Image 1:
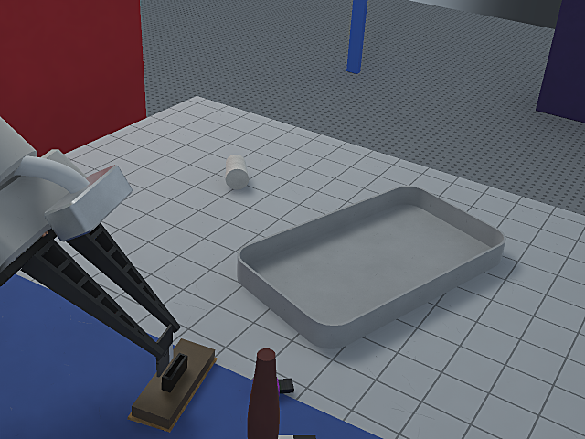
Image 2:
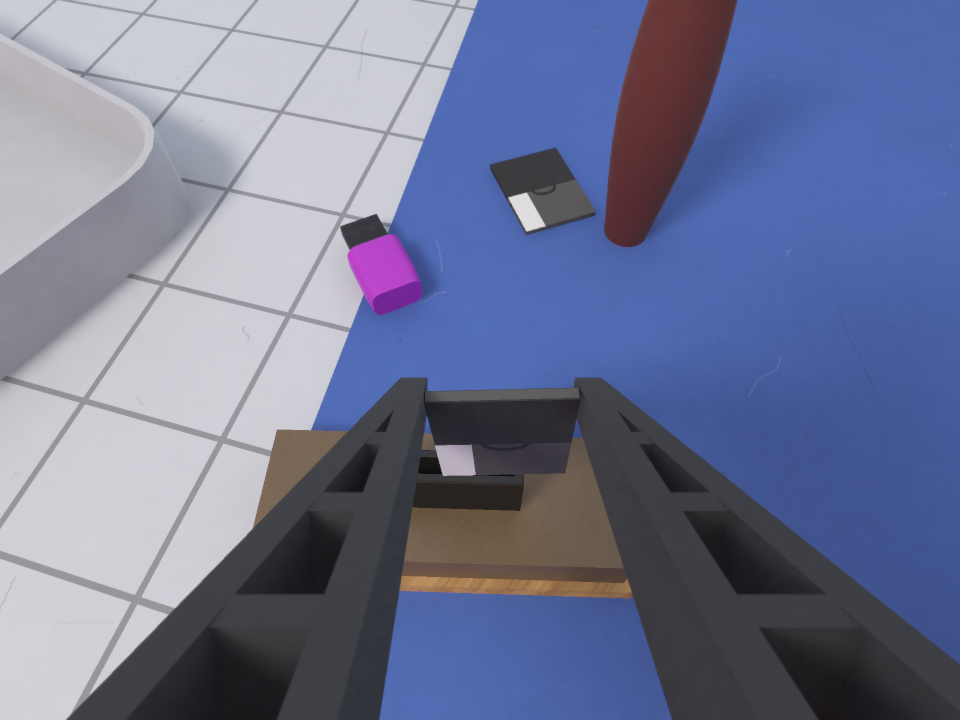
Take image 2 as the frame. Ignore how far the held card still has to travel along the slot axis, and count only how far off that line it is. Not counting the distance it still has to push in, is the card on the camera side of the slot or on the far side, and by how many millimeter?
On the camera side, 3.6 mm.
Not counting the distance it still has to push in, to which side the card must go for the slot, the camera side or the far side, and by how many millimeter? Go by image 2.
To the far side, 3.6 mm.
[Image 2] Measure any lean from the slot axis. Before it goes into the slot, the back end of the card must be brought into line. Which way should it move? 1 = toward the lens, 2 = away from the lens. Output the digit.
2
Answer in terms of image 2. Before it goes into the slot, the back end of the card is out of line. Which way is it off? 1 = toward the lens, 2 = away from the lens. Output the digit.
1
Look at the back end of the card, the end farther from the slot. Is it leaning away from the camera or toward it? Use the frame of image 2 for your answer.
Toward it
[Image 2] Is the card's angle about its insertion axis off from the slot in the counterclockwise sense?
Yes.
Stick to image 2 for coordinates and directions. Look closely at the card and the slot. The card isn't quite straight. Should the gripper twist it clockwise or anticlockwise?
clockwise
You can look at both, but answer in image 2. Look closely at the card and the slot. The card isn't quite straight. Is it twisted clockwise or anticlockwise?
anticlockwise
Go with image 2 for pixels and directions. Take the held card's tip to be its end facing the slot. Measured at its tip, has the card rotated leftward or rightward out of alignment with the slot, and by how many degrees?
Rightward, 3°
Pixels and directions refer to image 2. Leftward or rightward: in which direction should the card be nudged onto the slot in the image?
Leftward
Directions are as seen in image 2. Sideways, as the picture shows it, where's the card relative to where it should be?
Too far right
